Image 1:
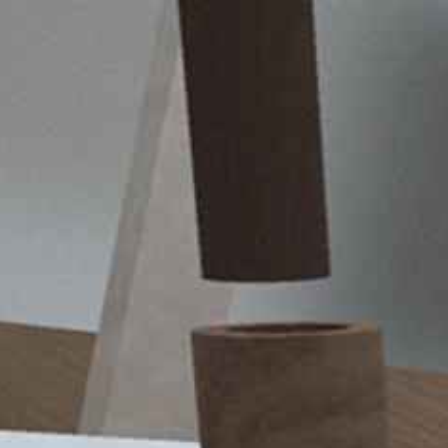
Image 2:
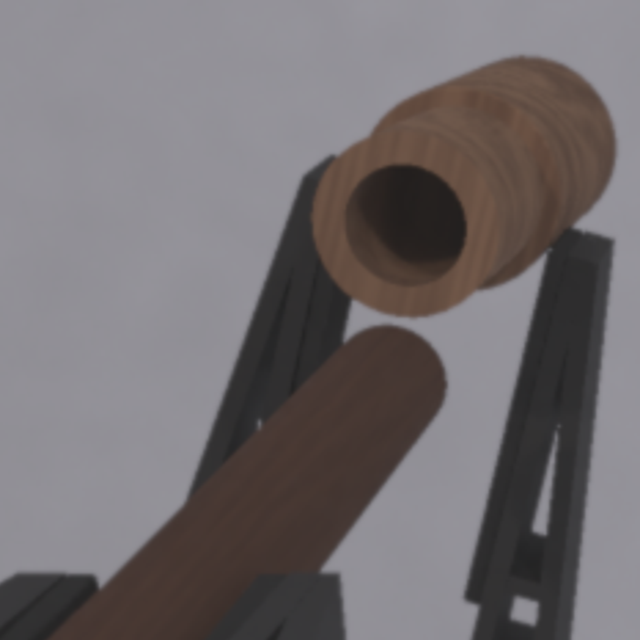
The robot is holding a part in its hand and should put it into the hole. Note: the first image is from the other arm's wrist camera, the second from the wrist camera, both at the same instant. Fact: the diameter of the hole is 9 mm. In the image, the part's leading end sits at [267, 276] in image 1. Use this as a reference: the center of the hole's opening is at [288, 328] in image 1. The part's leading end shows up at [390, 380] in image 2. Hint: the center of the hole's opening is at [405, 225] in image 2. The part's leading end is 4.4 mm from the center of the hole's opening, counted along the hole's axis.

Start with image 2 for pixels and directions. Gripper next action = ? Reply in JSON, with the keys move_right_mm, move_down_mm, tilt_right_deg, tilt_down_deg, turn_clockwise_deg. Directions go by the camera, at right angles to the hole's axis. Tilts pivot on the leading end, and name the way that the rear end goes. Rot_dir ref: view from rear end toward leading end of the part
{"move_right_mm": 0.9, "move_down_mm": -10.6, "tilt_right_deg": 0, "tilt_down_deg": -3, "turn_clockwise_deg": 0}
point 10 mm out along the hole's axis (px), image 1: [278, 191]
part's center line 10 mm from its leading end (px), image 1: [255, 123]
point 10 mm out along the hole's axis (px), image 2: [373, 246]
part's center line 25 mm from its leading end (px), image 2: [301, 483]
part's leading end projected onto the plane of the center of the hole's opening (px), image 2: [403, 368]
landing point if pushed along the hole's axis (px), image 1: [271, 341]
